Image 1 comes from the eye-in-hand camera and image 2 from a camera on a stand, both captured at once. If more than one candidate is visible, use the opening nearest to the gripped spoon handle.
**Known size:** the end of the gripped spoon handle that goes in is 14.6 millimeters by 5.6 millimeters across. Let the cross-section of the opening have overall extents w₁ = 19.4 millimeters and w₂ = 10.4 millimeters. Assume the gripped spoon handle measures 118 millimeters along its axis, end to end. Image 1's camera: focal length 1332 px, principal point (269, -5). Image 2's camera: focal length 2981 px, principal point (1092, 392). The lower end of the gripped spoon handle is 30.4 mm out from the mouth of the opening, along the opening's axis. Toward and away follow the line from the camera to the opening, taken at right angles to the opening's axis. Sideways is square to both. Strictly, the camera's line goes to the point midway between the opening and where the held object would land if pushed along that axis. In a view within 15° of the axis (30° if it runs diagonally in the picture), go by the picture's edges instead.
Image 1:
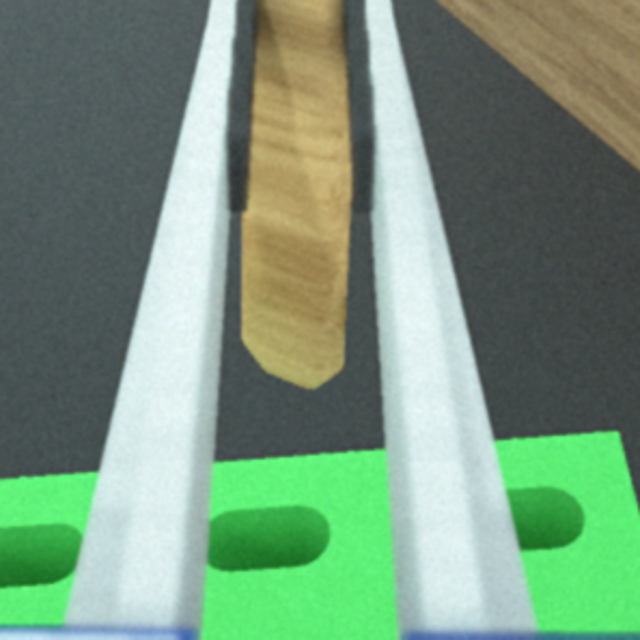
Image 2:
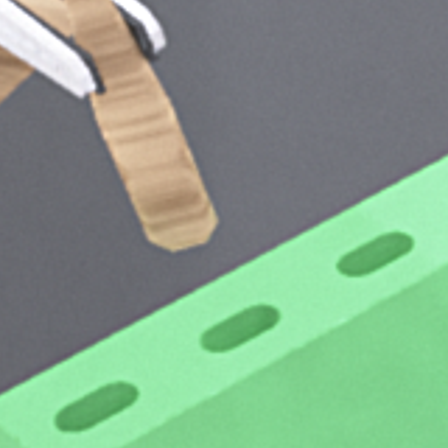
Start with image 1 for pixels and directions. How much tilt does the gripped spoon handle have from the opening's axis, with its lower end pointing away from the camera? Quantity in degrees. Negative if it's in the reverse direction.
-3

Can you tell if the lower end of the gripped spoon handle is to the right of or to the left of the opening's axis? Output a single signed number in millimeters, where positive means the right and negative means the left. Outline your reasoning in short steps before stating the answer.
Lower end at (292, 372), opening at (264, 537)
Gap along the axis ≈ 30.4 mm
Pushed straight in, it lands at (319, 516)
Its miss has a component of 58.2 px to the right
Scale that way ≈ 6.87 px/mm
Offset = 58.2 / 6.87 = 8.5 mm
Answer: +8.5

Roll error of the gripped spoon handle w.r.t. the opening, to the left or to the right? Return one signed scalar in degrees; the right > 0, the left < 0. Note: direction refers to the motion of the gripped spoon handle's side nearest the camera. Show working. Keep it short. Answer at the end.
Across its lower end, its midline runs from (264, 360) to (320, 384)
Matched to the opening, that would run from (260, 371) to (324, 373)
So it's rolled about 29° to the left
Answer: -29

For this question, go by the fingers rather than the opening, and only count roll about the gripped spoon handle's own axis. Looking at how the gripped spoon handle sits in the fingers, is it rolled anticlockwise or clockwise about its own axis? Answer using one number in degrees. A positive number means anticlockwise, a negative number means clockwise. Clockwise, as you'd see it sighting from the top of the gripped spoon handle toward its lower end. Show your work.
Across its lower end, its midline runs from (264, 360) to (320, 384)
Square in the fingers, that would run from (260, 371) to (324, 373)
So it's rolled about 29° clockwise
Answer: -29

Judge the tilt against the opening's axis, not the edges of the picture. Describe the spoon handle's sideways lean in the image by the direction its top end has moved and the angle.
Right, 9°

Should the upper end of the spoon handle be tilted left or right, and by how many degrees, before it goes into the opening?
Left, 9 degrees

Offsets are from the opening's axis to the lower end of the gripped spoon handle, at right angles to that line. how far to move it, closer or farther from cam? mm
closer, 1.5 mm

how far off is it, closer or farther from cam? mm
farther, 1.5 mm
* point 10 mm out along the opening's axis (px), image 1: (254, 493)
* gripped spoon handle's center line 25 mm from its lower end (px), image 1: (295, 222)
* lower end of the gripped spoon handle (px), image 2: (187, 241)
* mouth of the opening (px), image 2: (240, 328)
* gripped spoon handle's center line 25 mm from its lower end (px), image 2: (153, 158)
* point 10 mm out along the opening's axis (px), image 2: (231, 292)
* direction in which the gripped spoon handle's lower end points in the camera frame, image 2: [0.05, 0.64, 0.76]
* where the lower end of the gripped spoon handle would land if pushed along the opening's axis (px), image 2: (216, 351)

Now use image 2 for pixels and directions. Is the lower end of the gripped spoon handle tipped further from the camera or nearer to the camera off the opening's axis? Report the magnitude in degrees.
8° further

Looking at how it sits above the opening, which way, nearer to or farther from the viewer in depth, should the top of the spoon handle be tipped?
Away from the viewer

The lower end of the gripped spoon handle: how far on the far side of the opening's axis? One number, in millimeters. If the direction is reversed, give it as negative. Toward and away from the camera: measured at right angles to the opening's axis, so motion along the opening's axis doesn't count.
-6.1

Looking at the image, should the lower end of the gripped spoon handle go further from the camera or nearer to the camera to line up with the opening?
further
